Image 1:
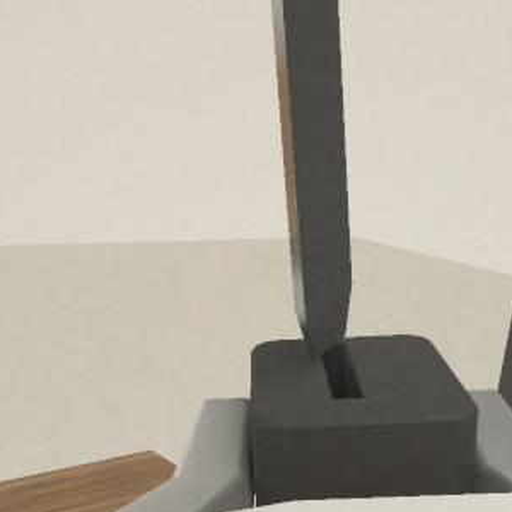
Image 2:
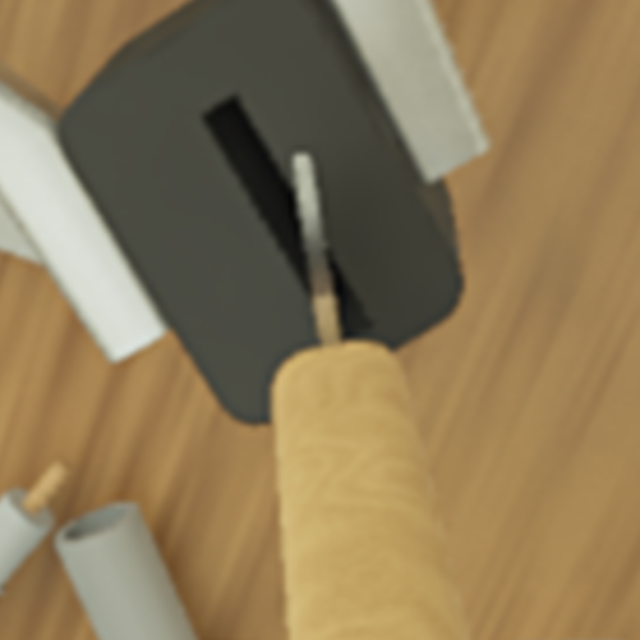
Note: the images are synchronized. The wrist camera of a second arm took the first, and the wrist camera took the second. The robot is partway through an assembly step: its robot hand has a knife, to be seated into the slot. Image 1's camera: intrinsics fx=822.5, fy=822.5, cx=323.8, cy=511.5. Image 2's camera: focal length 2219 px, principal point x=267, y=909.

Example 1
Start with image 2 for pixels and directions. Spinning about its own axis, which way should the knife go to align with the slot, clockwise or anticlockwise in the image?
It should go anticlockwise.
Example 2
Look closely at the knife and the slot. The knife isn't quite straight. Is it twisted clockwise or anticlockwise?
clockwise
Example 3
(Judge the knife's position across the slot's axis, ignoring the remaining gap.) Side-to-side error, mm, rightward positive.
3.5 mm
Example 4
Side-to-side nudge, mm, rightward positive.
-3.5 mm
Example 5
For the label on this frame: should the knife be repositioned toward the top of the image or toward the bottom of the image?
Top
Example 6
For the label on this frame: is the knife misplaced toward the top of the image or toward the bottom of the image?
Bottom
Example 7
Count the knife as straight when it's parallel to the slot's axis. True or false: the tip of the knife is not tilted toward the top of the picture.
False
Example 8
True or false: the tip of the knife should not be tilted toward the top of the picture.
True
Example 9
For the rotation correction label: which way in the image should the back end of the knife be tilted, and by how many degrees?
Left, 4°
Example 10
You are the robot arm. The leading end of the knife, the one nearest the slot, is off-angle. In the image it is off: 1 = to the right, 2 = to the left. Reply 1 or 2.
2
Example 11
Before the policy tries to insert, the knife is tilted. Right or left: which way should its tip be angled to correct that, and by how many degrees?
Right, 4 degrees
